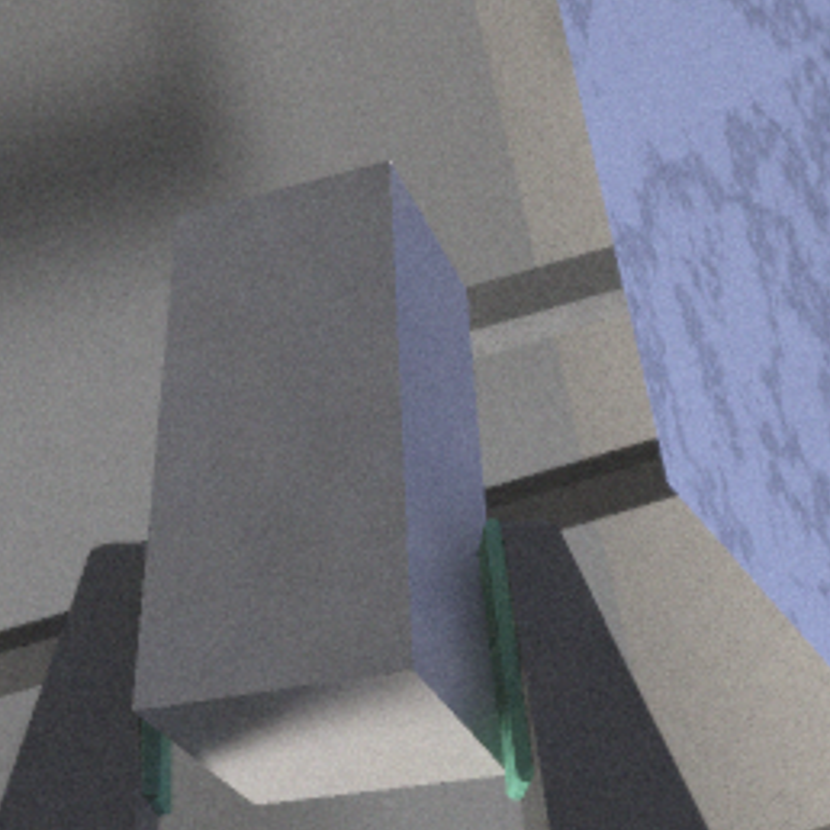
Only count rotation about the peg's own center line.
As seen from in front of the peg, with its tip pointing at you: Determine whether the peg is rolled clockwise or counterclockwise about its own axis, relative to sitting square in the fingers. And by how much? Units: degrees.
20.9° clockwise

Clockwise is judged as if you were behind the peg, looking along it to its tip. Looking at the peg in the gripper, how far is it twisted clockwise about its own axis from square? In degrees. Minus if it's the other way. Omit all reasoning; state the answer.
-20.9

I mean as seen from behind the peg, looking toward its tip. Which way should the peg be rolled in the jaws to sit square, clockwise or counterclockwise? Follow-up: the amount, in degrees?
20.9° clockwise
